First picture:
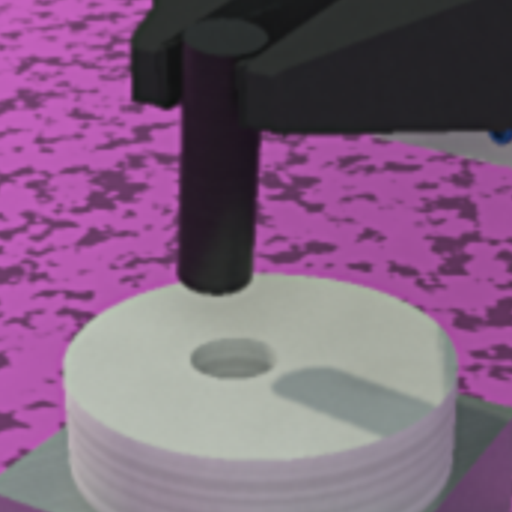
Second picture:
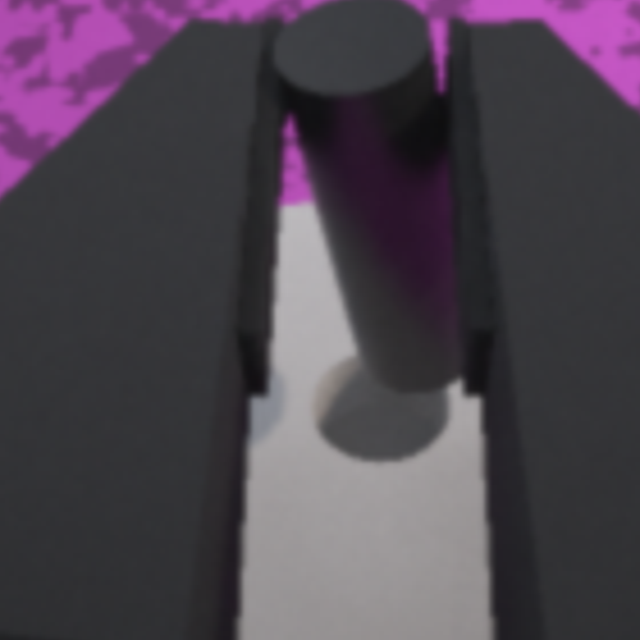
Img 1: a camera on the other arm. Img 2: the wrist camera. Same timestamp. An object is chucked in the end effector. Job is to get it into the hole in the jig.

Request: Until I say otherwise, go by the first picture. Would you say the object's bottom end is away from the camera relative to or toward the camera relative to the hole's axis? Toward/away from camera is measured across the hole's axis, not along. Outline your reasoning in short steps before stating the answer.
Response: The first picture: tip at [214, 273], hole at [234, 358]
The second picture: tip at [421, 344], hole at [381, 405]
Let g be the gap along the axis, d the offset away from the first picture's camera, and s the offset to the right in the first picture
s ≈ -2.8 mm
In the first picture it looks 13.3 mm out along the axis: 0.89 g + 0.46 d = 13.3
In the second picture it looks 6.4 mm out along the axis: 0.46 g - 0.68 d - 0.57 s = 6.4
Solving: g = 13.8 mm, d = 2.3 mm
=> Away
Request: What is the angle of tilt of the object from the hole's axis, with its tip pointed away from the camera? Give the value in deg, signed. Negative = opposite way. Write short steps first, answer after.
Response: If it were straight, the object would be seen about 65° from end-on
It's seen about 56° from end-on
Its tail end leans 65 - 56 = 9° toward the camera, so its tip points away from the camera
=> 9
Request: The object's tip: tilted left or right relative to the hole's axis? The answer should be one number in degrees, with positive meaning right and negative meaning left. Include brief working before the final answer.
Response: Tip at [214, 273]
30 mm back along its center line: [222, 104]
If it were straight, that would be at [210, 91]
The difference has a component of 11.7 px right
At about 6.7 px/mm, that's 11.7 / 6.7 = 1.7 mm
Its tail end leans asin(1.7 / 30) = 3° that way, so its tip points left
=> -3
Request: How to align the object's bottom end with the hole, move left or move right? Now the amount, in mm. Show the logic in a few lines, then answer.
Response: Tip at [214, 273], hole at [234, 358]
Gap along the axis ≈ 13.9 mm
Pushed straight in, it lands at [216, 351]
Its miss has a component of 17.6 px left
Scale that way ≈ 6.21 px/mm
Offset = 17.6 / 6.21 = 2.8 mm
=> Right, 2.8 mm
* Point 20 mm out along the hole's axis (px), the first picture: [232, 242]
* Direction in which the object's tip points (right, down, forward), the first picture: [-0.03, 0.85, 0.53]
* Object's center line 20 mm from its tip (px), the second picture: [391, 216]
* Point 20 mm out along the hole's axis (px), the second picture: [382, 312]
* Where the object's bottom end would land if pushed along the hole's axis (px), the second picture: [417, 405]
